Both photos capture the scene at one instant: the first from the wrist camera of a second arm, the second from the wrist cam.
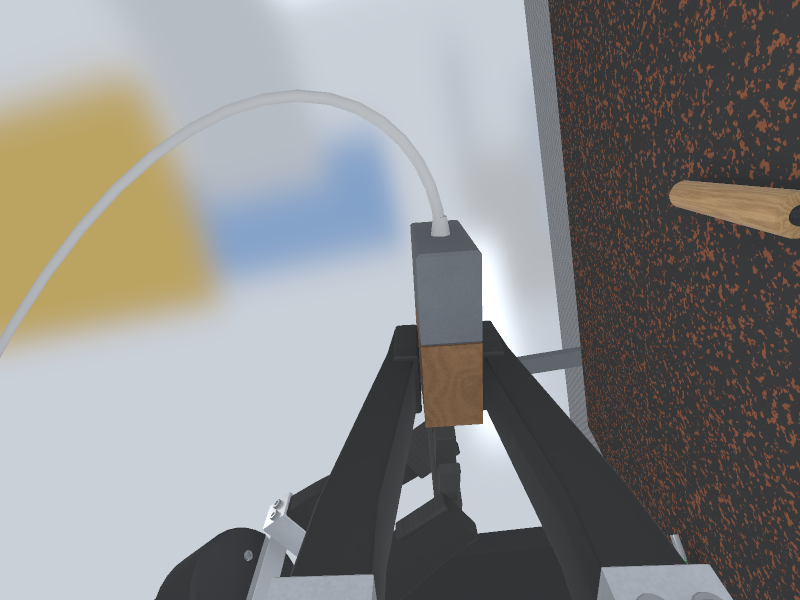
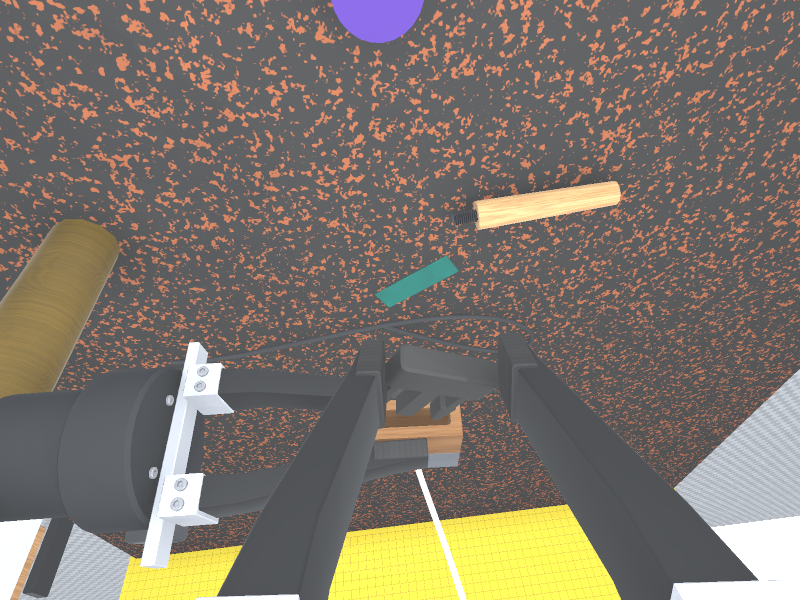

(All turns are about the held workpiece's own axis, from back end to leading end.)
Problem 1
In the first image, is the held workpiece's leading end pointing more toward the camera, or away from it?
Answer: toward
